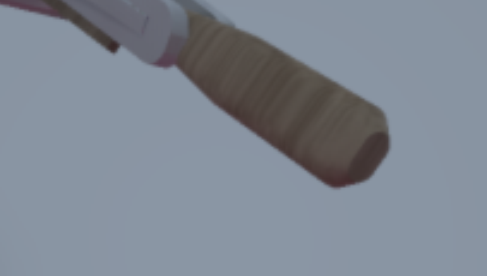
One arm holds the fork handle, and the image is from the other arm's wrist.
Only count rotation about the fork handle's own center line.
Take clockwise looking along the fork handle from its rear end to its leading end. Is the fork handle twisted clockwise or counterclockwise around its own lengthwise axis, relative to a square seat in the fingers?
Counterclockwise

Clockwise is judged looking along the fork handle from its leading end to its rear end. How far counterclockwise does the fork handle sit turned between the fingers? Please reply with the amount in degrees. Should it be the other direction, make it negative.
-19

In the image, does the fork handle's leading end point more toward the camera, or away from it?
Toward

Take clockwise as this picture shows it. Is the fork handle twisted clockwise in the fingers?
Yes

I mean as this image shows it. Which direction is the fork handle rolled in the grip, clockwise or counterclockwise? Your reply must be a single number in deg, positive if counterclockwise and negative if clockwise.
-19
